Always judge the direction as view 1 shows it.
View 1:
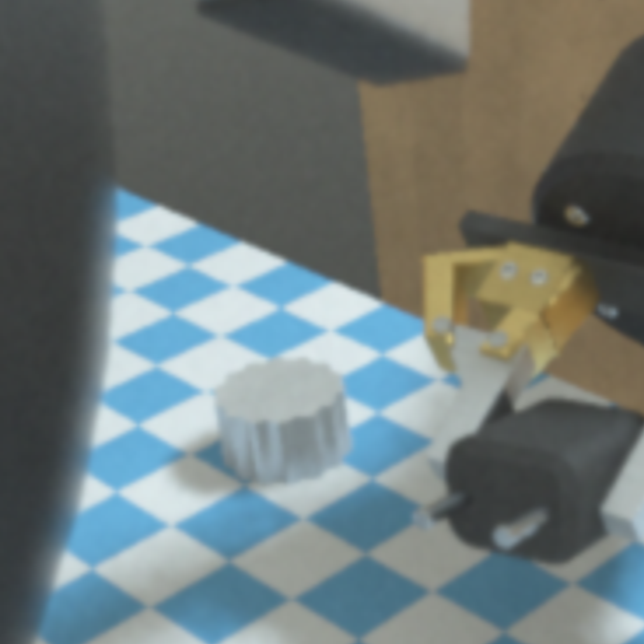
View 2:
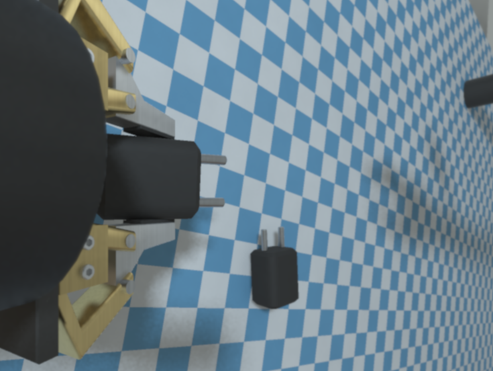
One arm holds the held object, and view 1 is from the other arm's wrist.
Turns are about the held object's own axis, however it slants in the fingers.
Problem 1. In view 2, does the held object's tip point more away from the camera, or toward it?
Away

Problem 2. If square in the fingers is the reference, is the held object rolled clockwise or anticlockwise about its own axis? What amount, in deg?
Anticlockwise, 6°

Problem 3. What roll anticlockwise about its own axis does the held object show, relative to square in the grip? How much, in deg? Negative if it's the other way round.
+6
